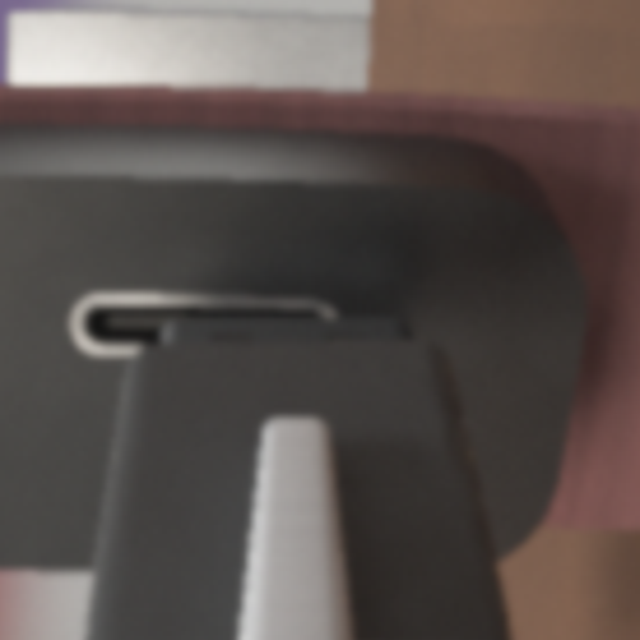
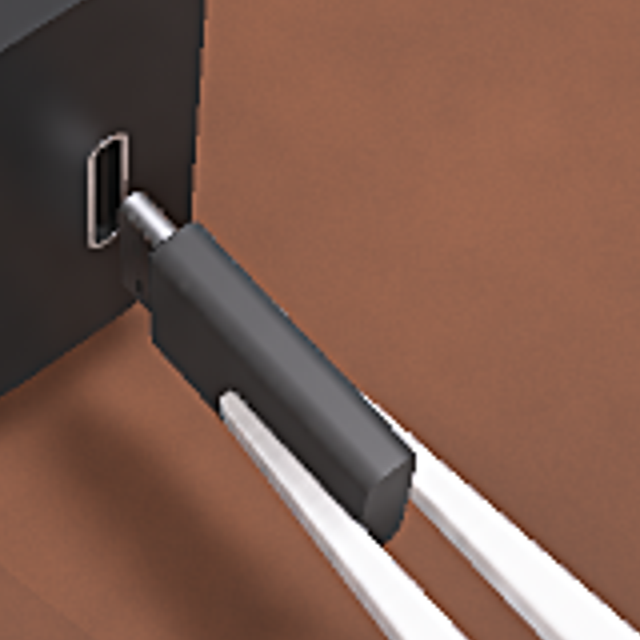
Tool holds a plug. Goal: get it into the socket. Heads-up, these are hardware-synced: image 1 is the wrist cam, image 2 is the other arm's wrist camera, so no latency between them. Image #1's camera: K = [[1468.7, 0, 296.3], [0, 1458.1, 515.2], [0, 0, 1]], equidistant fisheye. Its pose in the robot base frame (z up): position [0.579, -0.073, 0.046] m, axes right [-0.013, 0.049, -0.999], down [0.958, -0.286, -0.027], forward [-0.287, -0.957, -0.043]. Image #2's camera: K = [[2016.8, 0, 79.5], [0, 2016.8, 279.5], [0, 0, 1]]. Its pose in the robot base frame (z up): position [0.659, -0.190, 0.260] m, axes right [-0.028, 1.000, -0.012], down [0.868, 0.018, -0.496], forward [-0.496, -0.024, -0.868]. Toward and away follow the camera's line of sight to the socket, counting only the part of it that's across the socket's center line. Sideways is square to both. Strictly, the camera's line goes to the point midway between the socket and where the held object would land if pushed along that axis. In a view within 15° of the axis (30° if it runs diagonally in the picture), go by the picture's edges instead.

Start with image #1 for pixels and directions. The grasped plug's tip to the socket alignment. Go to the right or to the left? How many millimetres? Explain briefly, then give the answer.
Tip at (287, 337), socket at (204, 327)
Gap along the axis ≈ 3.6 mm
Pushed straight in, it lands at (286, 319)
Its miss has a component of 81.9 px to the right
Scale that way ≈ 11.28 px/mm
Offset = 81.9 / 11.28 = 7.3 mm
Answer: Left, 7.3 mm

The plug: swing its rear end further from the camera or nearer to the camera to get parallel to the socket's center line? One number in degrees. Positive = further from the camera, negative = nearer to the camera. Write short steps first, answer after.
If it were straight, the plug would be seen about 27° from end-on
It's seen about 27° from end-on
Its rear end leans 27 - 27 = 0°
Answer: 0

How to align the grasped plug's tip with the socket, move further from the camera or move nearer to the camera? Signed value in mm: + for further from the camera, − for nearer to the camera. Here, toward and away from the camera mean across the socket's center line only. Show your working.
Image #1: tip at (287, 337), socket at (204, 327)
Image #2: tip at (131, 238), socket at (107, 192)
Let g be the gap along the axis, d the offset away from image #1's camera, and s the offset to the right in image #1
s ≈ 7.3 mm
In image #1 it looks 0.4 mm out along the axis: 0.45 g + 0.89 d - 0.06 s = 0.4
In image #2 it looks 6.3 mm out along the axis: 0.91 g - 0.15 d + 0.39 s = 6.3
Solving: g = 3.6 mm, d = -0.9 mm
Answer: 0.9

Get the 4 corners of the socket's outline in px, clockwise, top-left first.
(81, 302), (329, 308), (326, 352), (82, 346)

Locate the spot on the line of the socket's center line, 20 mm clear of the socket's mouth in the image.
(196, 442)

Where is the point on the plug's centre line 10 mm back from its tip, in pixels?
(289, 393)

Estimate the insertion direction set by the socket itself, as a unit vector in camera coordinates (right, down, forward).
[-0.02, -0.56, 0.83]

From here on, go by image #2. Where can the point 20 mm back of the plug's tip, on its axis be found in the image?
(233, 348)

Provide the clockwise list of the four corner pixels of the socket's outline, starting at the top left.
(93, 153), (122, 133), (121, 229), (94, 247)

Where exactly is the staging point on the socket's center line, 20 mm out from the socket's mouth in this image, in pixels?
(211, 304)

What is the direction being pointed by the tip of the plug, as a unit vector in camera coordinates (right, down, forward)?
[-0.61, -0.68, 0.40]

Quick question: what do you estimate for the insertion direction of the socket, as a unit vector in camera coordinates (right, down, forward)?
[-0.61, -0.68, 0.40]

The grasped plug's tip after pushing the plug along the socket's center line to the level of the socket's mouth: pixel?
(114, 219)
